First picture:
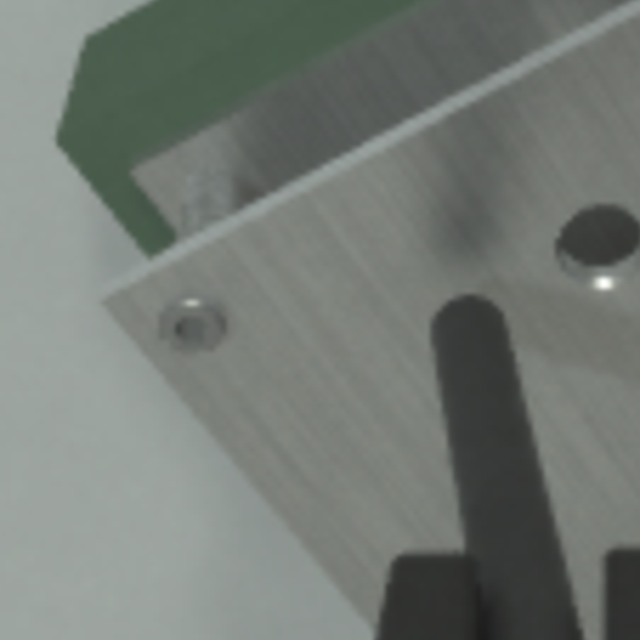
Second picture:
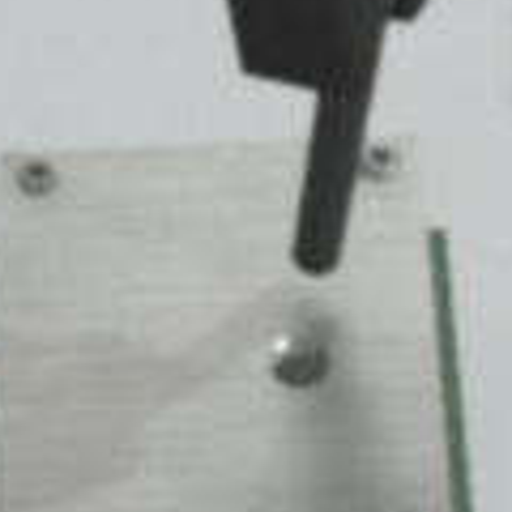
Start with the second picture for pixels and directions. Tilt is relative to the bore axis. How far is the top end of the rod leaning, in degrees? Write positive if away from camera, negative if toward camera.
-8°
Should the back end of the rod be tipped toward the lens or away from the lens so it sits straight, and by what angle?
Away from the lens, 8°
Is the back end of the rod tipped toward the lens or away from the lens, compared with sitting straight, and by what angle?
Toward the lens, 8°
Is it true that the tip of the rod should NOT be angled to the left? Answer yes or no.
yes
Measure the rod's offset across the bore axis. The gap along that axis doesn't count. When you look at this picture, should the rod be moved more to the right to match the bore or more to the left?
left
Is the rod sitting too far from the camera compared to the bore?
Yes
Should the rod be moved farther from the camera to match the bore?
No
